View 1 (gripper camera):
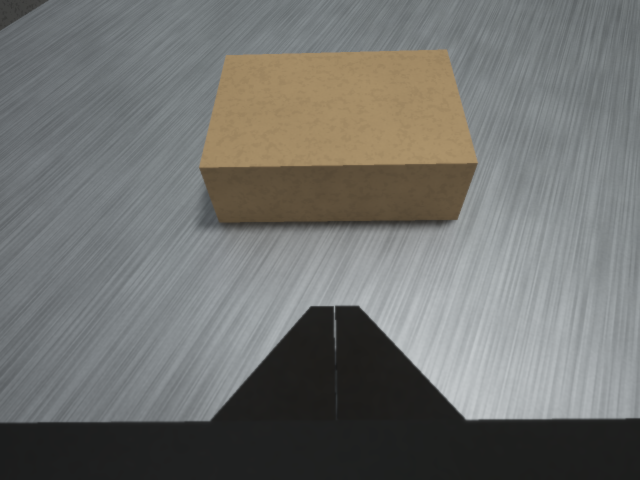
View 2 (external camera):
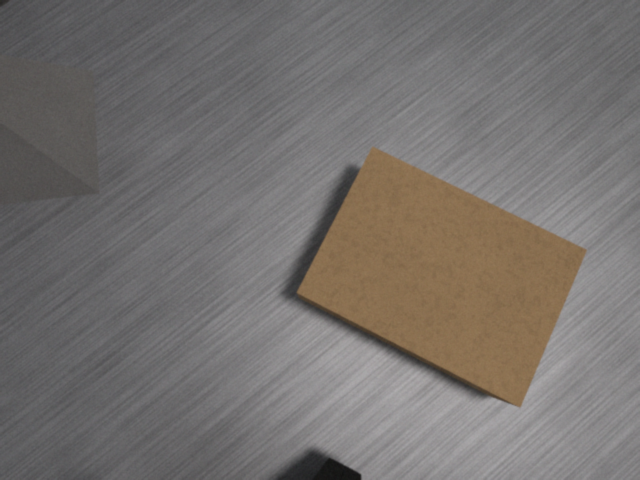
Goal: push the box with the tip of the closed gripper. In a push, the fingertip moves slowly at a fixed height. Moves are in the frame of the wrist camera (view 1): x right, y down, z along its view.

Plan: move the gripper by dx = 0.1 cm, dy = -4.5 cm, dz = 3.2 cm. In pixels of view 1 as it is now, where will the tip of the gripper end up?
(333, 158)

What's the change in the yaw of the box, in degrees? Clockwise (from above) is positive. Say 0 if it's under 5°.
0
